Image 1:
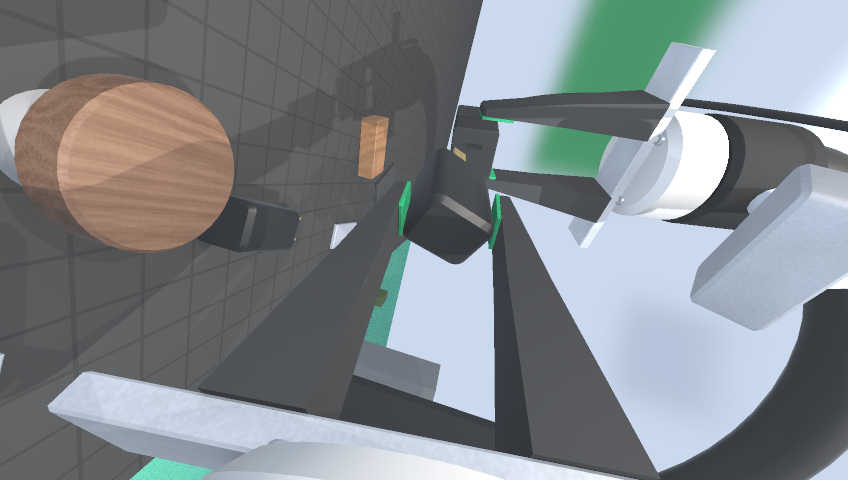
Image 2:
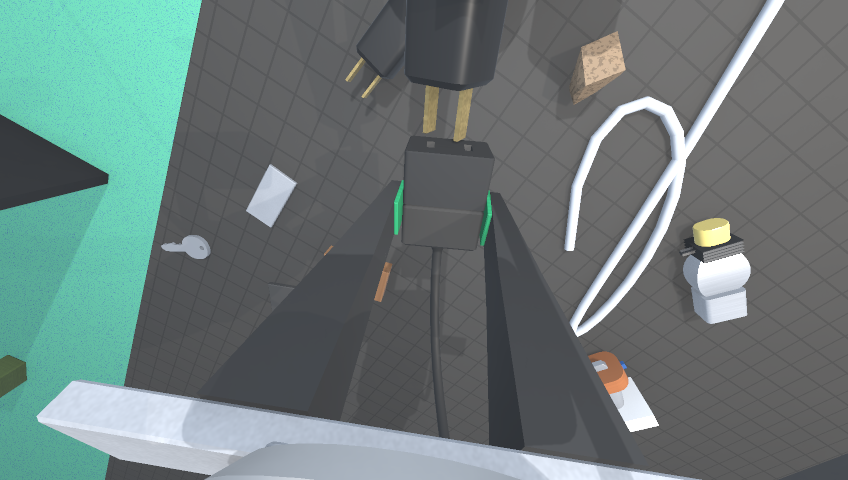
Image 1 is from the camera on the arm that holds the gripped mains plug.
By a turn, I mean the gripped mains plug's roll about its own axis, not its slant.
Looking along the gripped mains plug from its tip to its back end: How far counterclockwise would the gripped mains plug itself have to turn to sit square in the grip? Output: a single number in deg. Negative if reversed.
-30

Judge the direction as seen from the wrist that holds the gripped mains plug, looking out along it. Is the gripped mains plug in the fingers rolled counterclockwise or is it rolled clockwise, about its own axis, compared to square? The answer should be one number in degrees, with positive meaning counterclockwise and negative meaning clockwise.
-30

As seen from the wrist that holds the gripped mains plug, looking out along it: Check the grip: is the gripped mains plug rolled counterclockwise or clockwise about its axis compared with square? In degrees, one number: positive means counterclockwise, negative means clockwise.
-30
